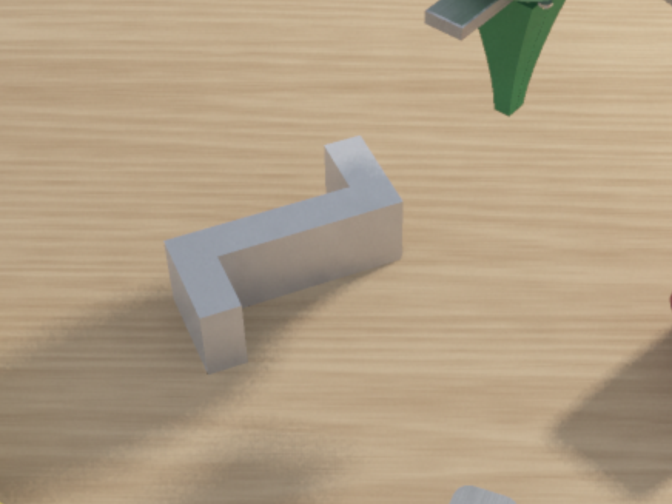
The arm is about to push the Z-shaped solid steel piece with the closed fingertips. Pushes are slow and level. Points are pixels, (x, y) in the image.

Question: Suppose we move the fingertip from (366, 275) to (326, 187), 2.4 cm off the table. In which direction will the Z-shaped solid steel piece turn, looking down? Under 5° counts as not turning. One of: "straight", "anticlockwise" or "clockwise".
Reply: anticlockwise
